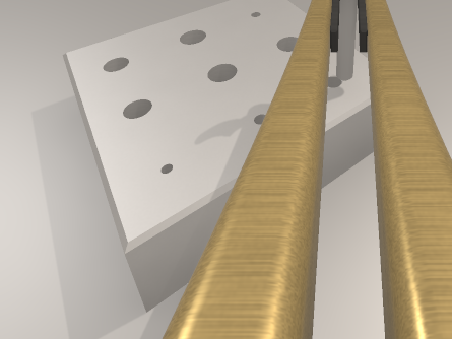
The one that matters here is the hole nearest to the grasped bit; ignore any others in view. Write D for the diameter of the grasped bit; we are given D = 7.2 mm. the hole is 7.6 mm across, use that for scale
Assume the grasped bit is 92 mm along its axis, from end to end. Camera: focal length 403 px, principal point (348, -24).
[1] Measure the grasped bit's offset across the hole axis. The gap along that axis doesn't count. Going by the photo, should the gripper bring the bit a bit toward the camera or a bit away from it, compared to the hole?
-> A bit away from the camera, 5.2 mm.
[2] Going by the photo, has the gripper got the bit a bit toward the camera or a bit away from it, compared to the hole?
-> A bit toward the camera, 5.2 mm.
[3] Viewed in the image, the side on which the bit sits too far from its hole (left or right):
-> Right
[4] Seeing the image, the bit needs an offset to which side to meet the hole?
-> The left
